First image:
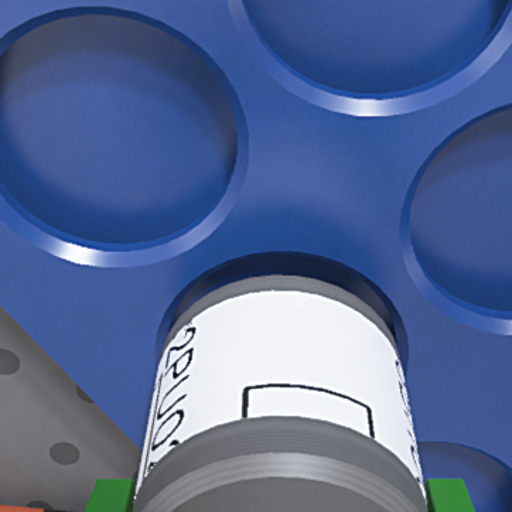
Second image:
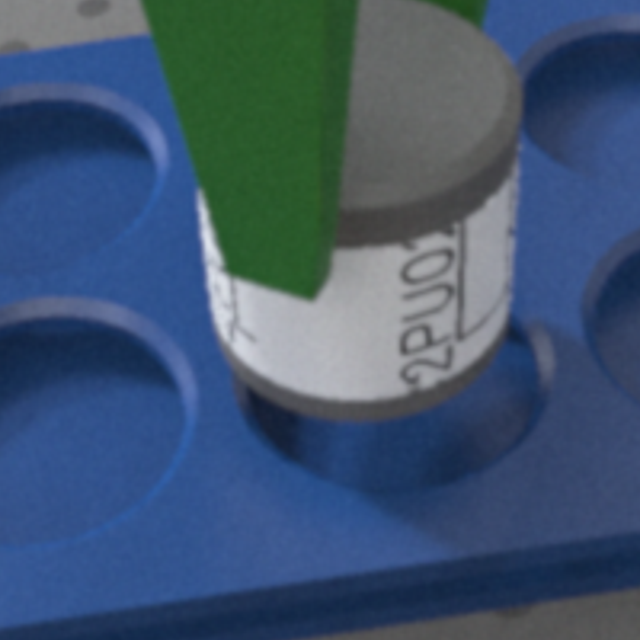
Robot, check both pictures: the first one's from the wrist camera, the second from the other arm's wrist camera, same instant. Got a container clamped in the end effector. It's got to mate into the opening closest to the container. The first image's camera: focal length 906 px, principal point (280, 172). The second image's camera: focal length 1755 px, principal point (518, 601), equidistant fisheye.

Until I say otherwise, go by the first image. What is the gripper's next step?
Move the container 5 mm farther from the camera. Then slide it straight in.
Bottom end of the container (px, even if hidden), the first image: (280, 368)
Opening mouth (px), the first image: (281, 358)
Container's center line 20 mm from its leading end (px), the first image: (280, 451)
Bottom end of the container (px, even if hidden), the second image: (362, 317)
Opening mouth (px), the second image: (392, 364)
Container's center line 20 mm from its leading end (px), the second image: (359, 218)
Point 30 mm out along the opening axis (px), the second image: (391, 218)
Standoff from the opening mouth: 9 mm
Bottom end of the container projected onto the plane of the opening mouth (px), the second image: (363, 356)
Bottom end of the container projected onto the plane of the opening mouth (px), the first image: (280, 339)
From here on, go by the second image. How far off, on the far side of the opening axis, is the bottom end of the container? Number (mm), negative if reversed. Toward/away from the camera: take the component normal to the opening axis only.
2
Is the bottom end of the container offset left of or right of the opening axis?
Left
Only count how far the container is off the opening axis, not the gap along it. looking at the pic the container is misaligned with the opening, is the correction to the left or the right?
to the right
